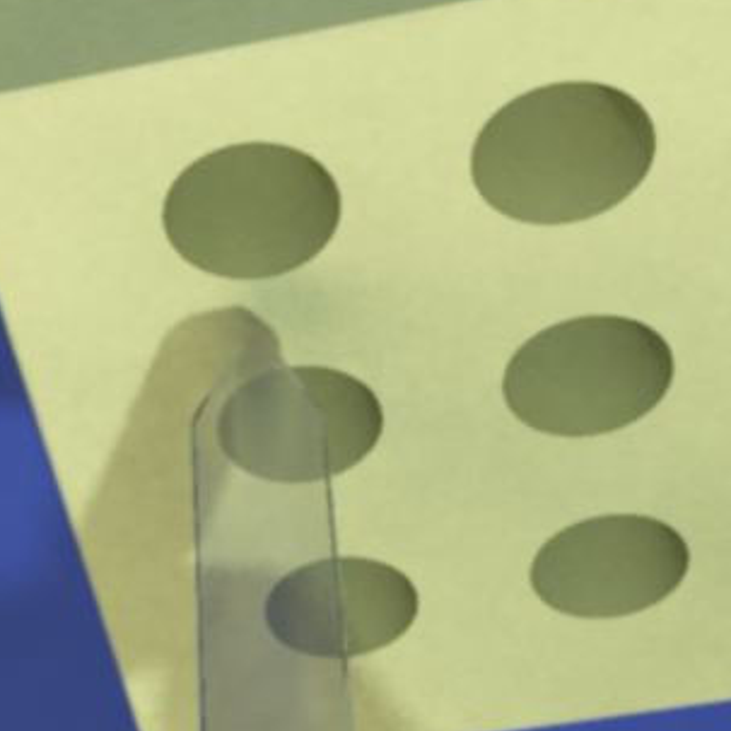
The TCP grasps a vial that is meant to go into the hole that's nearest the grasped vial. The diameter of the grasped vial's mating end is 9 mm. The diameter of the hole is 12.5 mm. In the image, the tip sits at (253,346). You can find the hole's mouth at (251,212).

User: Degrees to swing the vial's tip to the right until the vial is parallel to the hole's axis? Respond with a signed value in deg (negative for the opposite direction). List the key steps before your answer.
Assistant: Tip at (253,346)
30 mm back along its center line: (274,682)
If it were straight, that would be at (292,682)
The difference has a component of 18.2 px to the left
At about 16.74 px/mm, that's 18.2 / 16.74 = 1.1 mm
Its tail end leans asin(1.1 / 30) = 2° that way, so its tip points to the right
Answer: -2

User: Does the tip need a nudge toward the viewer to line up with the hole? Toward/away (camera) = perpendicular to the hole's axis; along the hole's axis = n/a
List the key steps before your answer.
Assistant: Tip at (253,346), hole at (251,212)
Gap along the axis ≈ 6.3 mm
Pushed straight in, it lands at (247,287)
Its miss has a component of 74.0 px away from the viewer
Scale that way ≈ 10.72 px/mm
Offset = 74.0 / 10.72 = 6.9 mm
Answer: yes

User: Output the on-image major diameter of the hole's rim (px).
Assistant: 180 px

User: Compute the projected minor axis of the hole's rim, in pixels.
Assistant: 137 px

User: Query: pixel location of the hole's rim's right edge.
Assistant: (341,201)

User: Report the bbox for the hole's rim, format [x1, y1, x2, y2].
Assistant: [162, 141, 341, 279]

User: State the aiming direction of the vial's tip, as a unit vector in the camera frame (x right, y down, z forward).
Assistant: [0.06, -0.66, 0.75]

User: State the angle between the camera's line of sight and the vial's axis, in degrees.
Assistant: 43°
